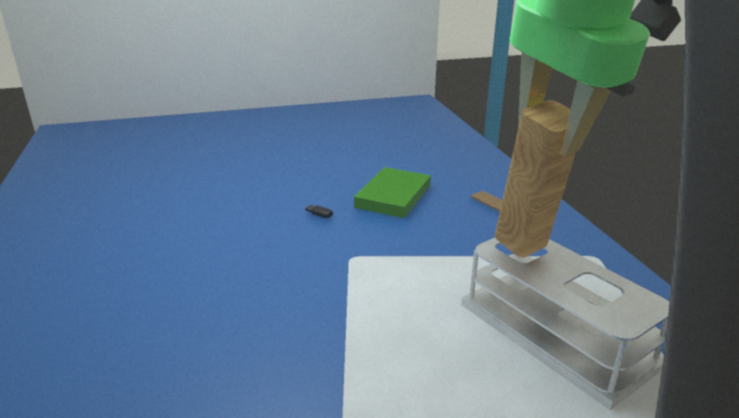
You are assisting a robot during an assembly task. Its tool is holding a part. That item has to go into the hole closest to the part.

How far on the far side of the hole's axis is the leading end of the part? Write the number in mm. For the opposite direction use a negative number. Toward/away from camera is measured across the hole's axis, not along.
-0.6
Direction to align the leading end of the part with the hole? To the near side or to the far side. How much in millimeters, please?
0.6 mm to the far side
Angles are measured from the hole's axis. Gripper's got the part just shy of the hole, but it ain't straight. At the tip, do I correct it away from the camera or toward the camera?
Toward
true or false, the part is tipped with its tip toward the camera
false
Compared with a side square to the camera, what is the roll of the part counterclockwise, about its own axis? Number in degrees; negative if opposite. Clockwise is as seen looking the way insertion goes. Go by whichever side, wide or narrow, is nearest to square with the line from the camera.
-35
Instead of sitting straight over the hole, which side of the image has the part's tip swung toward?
Left
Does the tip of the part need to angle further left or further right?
Further right
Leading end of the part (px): (520, 239)
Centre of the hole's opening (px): (521, 248)
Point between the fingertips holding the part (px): (547, 139)
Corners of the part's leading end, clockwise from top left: (491, 235), (520, 221), (550, 244), (521, 259)
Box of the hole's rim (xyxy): [491, 233, 551, 264]
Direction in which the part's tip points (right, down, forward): [-0.03, 0.77, 0.64]
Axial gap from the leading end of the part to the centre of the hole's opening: 10.4 mm
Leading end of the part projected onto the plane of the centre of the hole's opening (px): (519, 248)
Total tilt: 12°
